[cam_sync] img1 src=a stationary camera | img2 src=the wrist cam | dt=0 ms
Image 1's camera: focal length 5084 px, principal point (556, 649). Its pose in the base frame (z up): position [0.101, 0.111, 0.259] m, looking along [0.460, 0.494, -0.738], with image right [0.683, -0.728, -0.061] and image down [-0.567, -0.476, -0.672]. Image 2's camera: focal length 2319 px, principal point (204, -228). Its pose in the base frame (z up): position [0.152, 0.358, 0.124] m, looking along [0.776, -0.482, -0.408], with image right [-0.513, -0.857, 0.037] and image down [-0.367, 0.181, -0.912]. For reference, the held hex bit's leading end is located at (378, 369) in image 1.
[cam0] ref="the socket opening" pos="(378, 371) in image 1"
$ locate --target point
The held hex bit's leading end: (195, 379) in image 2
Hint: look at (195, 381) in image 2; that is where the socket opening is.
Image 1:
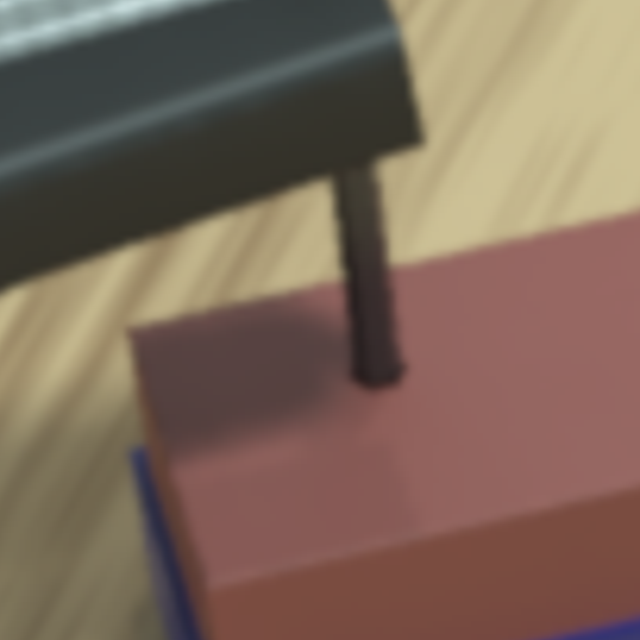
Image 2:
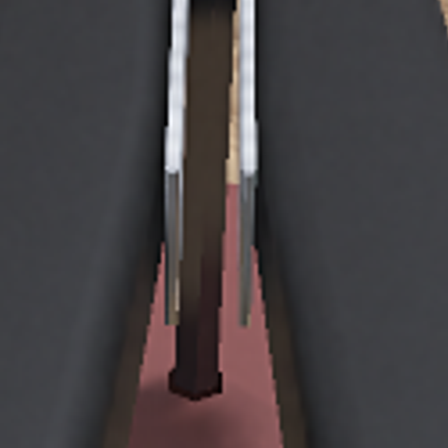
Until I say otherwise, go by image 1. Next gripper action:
It's lined up and straight, so slide it straight in.
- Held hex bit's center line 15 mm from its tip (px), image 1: (357, 200)
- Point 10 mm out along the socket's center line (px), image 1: (364, 259)
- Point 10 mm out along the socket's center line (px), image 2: (200, 253)
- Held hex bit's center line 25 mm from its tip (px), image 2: (210, 45)
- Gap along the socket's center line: 0.0002 m
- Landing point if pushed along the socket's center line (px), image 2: (195, 381)
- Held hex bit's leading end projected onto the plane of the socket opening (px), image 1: (378, 371)
